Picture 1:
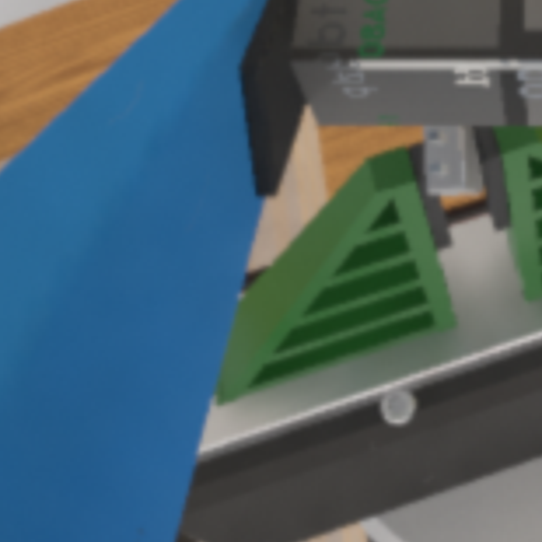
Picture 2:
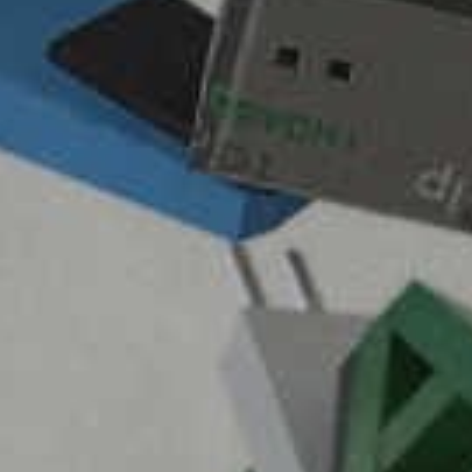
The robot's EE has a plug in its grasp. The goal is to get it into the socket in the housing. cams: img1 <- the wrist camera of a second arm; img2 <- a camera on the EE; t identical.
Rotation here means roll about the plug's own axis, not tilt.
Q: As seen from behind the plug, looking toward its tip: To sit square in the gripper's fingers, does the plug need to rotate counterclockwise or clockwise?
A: clockwise
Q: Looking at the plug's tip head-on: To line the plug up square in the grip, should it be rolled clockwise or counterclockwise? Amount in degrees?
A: 13° counterclockwise
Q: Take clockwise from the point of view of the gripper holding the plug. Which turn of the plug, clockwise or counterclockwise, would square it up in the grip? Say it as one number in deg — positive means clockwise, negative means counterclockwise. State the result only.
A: +13
